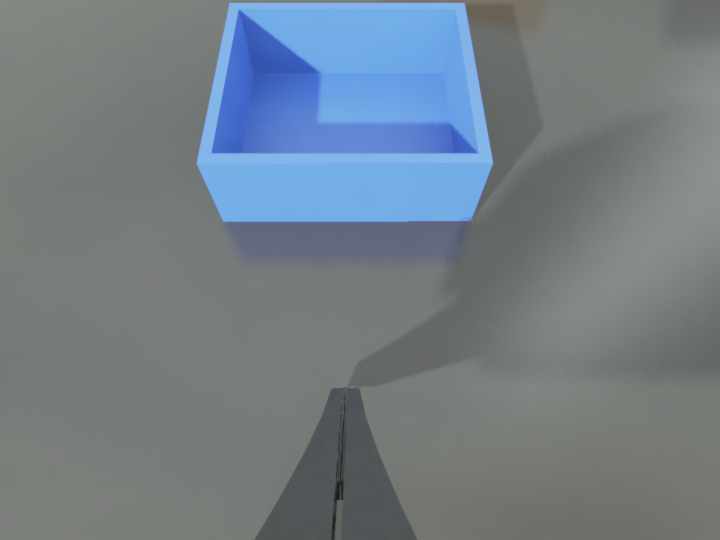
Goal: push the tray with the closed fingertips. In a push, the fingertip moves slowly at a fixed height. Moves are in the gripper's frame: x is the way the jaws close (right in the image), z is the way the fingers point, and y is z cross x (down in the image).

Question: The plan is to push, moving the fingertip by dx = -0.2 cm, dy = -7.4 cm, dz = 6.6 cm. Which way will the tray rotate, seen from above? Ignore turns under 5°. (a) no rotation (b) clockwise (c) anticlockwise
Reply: a
